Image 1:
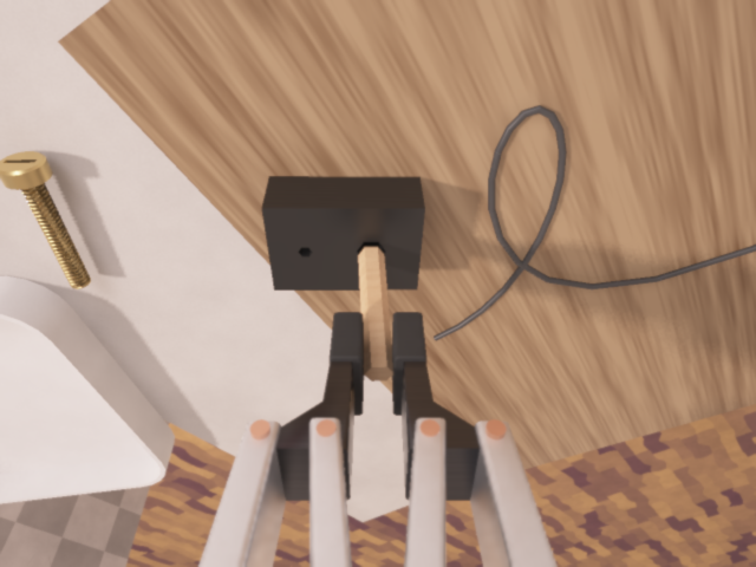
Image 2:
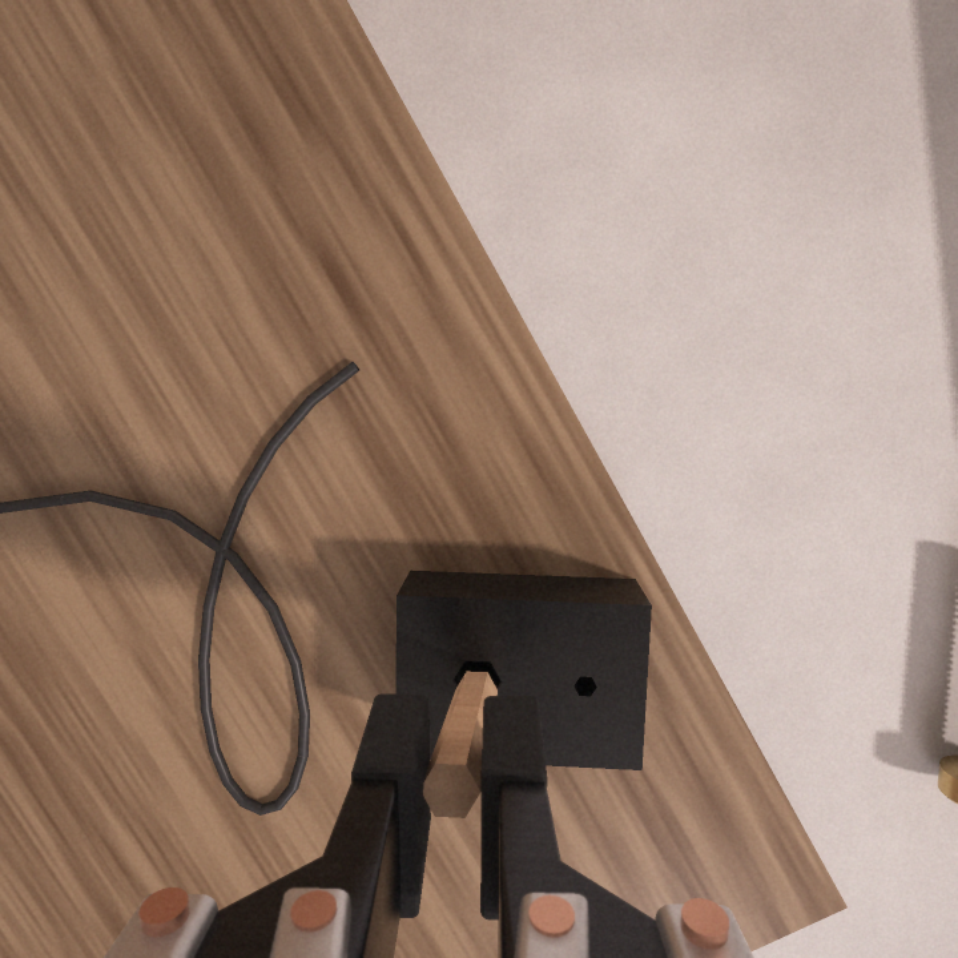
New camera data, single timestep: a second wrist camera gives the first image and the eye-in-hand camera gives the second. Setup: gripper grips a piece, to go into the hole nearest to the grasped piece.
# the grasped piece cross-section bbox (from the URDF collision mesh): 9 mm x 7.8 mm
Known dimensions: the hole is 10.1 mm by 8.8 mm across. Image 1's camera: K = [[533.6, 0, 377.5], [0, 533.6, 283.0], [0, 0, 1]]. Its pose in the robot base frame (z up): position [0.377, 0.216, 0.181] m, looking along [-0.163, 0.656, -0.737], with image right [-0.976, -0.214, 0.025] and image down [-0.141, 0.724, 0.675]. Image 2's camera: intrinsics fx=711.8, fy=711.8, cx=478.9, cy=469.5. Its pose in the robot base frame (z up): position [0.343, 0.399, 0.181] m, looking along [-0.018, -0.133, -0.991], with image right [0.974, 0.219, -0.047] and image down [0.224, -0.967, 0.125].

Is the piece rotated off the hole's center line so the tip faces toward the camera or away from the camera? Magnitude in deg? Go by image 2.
7 degrees away

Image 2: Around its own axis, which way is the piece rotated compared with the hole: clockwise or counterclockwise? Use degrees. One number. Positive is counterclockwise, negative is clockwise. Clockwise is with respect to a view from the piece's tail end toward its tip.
1

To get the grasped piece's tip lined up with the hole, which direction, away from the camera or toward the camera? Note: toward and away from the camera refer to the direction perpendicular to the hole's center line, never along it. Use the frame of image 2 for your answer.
Toward

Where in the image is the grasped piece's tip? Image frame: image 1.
(371, 255)

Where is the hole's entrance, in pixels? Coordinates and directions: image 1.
(371, 252)

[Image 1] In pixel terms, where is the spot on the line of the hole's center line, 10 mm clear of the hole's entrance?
(371, 270)

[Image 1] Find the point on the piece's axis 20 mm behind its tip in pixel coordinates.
(374, 299)

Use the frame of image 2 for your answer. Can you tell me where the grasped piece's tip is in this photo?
(476, 690)

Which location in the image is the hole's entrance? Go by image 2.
(477, 681)

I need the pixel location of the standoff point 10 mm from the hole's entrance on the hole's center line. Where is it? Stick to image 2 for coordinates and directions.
(474, 702)

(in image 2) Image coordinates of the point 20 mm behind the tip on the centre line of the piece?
(468, 722)

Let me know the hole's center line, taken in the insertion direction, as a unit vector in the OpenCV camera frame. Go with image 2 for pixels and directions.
[0.05, -0.13, 0.99]

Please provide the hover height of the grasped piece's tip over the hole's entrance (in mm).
3

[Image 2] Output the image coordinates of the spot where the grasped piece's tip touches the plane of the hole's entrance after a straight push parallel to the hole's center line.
(477, 684)

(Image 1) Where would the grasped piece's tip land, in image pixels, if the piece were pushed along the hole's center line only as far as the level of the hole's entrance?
(371, 250)

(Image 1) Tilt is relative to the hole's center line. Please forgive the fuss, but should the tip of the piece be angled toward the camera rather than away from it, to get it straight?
No
